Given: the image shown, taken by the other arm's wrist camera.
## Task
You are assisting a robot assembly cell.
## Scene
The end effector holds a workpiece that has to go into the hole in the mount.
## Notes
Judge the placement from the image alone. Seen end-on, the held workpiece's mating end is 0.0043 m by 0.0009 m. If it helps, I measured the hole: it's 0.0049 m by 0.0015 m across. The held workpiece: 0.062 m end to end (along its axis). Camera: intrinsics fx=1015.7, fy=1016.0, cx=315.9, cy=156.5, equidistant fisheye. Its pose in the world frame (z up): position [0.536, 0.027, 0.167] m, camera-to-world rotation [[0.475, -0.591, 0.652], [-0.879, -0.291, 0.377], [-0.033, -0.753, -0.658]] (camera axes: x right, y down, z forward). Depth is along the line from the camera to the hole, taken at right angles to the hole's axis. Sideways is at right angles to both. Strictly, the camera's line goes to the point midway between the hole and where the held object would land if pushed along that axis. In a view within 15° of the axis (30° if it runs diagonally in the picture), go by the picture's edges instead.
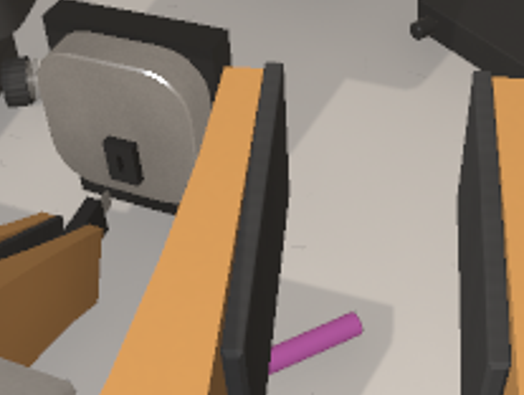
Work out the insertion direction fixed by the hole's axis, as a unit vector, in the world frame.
[0.99, 0.11, 0.00]
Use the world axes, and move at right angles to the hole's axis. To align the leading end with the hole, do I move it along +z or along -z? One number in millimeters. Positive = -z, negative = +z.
-11.2
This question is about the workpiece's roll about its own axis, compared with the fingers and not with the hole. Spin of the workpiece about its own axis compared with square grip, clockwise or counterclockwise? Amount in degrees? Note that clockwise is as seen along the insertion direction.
Can't tell exactly from this view: probably between 7 deg clockwise and 43 deg counterclockwise. I'd look again from closer, or from another side.
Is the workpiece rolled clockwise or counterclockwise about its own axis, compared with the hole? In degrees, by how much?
Hard to tell from this view: probably between 32 deg clockwise and 18 deg counterclockwise. A closer look or another angle would help.
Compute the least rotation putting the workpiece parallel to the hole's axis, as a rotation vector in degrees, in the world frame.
[0, 2, -2]
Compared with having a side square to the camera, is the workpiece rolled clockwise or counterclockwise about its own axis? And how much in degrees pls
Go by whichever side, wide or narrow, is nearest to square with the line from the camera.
Hard to tell from this view: probably between 26 deg counterclockwise and 76 deg counterclockwise. I'd look again from closer, or from another side.
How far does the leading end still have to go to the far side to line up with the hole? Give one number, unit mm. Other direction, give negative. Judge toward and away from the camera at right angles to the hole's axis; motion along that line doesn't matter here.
-12.0
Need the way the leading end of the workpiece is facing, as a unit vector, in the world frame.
[0.99, 0.15, 0.03]
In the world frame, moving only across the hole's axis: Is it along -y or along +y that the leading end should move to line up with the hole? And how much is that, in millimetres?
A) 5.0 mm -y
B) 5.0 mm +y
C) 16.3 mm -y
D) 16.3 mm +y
A
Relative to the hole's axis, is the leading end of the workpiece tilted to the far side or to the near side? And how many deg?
Unclear from this view: somewhere between 21 deg to the near side and 7 deg to the far side. I'd look again from closer, or from another side.
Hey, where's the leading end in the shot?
[108, 197]
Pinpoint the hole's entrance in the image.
[120, 164]
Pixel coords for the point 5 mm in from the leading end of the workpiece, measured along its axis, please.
[98, 212]
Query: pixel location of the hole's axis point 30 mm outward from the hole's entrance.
[46, 259]
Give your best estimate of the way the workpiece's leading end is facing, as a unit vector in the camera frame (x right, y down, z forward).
[0.34, -0.65, 0.68]
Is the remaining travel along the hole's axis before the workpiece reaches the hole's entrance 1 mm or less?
yes
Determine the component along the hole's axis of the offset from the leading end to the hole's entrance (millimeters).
0.2 mm
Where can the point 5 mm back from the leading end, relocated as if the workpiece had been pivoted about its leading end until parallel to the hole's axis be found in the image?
[97, 211]
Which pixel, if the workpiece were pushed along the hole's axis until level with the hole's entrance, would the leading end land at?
[109, 196]
